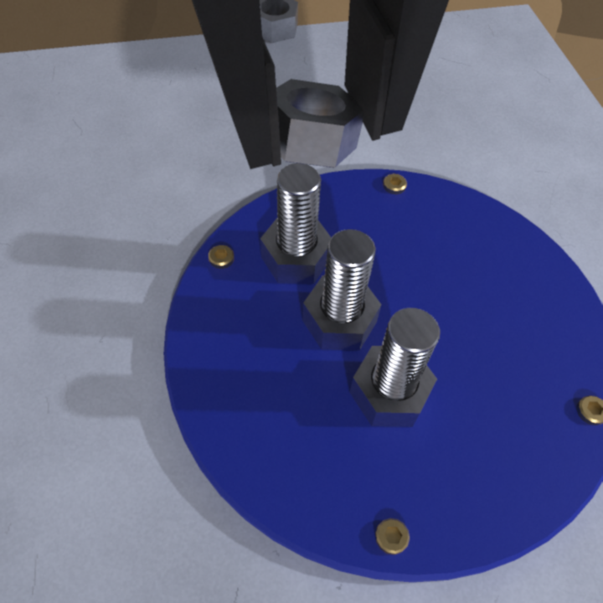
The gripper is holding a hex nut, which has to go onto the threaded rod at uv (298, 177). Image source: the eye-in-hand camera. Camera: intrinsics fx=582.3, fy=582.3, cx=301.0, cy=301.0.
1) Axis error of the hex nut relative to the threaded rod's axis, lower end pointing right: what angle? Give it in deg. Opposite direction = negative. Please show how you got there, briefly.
Lower end at (308, 143)
10 mm back along its center line: (317, 93)
If it were straight, that would be at (311, 99)
The difference has a component of 6.5 px right
At about 5.63 px/mm, that's 6.5 / 5.63 = 1.2 mm
Its tail end leans asin(1.2 / 10) = 7° that way, so its lower end points left
So: -7

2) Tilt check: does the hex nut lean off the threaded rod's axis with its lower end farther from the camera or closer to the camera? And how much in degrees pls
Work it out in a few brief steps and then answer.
If it were straight, the hex nut would be seen about 48° from end-on
It's seen about 61° from end-on
Its tail end leans 61 - 48 = 13° farther from the camera, so its lower end points closer to the camera
So: 13° closer

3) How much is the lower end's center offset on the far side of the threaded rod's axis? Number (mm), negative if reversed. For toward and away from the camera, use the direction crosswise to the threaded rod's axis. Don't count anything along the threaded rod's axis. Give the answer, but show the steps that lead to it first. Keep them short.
Lower end at (308, 143), threaded rod at (298, 177)
Gap along the axis ≈ 17.0 mm
Pushed straight on, it lands at (305, 203)
Its miss has a component of 26.0 px closer to the camera
Scale that way ≈ 3.38 px/mm
Offset = 26.0 / 3.38 = 7.7 mm
So: -7.7

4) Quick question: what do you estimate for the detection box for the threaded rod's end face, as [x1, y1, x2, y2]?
[277, 162, 320, 193]

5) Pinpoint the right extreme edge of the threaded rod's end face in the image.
(320, 178)

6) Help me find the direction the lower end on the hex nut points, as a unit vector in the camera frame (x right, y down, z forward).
[-0.15, 0.71, 0.69]

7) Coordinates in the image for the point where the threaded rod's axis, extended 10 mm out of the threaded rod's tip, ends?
(300, 143)

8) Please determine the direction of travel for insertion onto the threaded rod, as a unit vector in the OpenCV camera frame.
[-0.03, 0.54, 0.84]
